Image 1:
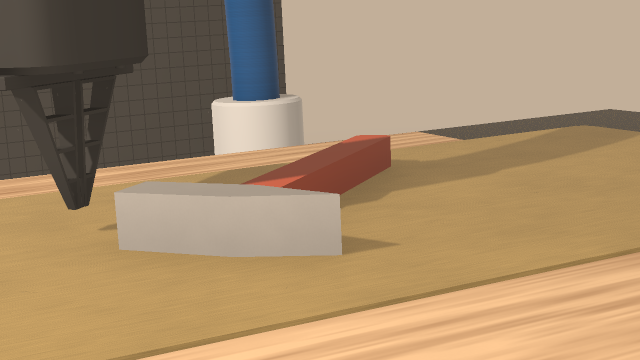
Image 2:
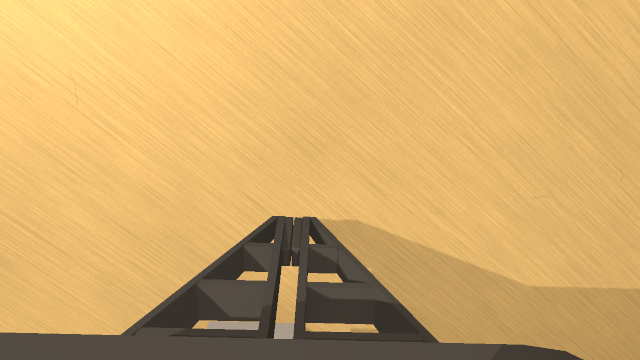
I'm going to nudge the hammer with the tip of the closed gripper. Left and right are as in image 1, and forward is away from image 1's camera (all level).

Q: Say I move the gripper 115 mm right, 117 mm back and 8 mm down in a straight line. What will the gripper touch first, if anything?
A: The hammer
